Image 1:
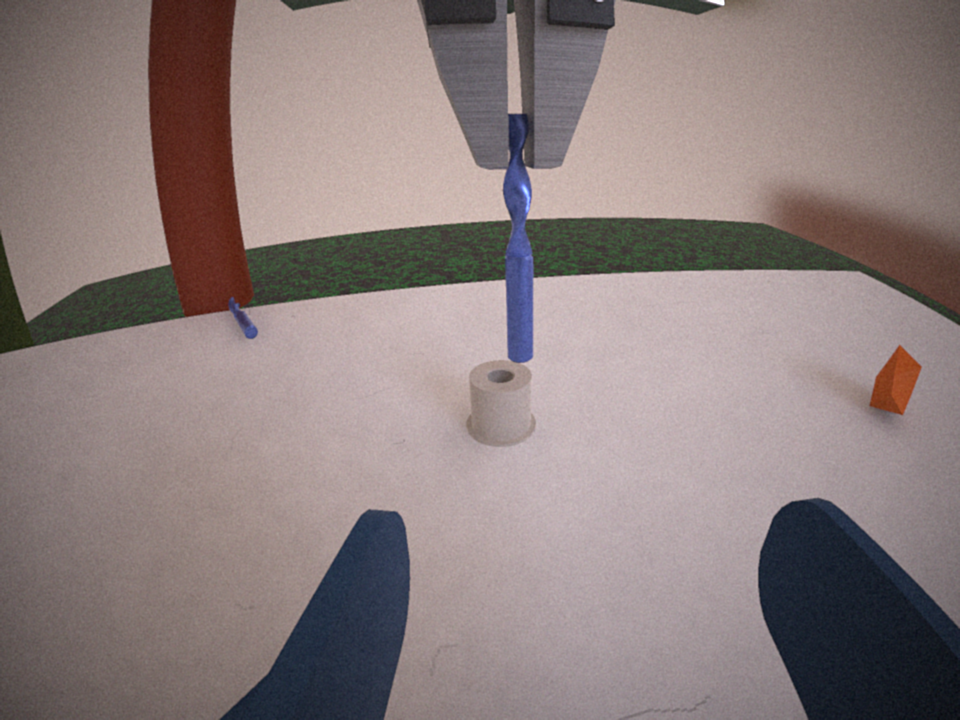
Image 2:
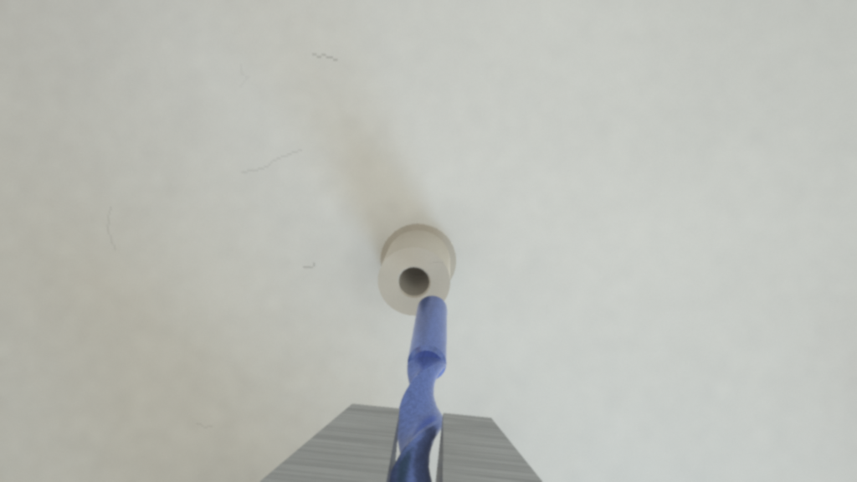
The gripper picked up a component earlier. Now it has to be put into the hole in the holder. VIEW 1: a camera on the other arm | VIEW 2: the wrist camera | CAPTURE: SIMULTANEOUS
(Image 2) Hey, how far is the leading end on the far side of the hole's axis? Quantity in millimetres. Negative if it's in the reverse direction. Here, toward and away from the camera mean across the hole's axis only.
4.1
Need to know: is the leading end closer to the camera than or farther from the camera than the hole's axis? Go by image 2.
Farther
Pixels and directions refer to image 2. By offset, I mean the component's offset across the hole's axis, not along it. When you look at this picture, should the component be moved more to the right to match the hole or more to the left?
left
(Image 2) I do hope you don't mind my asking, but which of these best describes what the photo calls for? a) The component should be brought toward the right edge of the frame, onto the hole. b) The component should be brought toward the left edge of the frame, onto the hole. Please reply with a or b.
b
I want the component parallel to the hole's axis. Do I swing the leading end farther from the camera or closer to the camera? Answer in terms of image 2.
Closer
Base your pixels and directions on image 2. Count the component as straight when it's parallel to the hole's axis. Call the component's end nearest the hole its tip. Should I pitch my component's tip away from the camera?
No.
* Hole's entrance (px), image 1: (500,375)
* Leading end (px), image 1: (520,358)
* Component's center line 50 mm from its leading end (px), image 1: (517,205)
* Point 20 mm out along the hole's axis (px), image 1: (499,322)
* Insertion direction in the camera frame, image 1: [0.04, 0.88, 0.48]
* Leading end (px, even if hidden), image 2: (432,308)
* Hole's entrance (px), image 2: (413,282)
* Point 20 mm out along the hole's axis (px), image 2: (408,308)
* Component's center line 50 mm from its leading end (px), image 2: (423,402)
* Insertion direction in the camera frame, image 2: [0.04, -0.27, 0.96]
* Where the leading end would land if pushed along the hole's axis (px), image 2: (433,297)
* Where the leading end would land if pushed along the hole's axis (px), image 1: (520,380)
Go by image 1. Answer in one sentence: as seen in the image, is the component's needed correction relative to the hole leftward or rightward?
Its needed correction is leftward.
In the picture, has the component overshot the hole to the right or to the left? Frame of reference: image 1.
It has overshot to the right.
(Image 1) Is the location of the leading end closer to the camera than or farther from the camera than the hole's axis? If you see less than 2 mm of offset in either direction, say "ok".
Closer
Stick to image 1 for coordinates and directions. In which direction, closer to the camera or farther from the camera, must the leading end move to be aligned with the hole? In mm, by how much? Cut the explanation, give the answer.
Farther, 3.5 mm
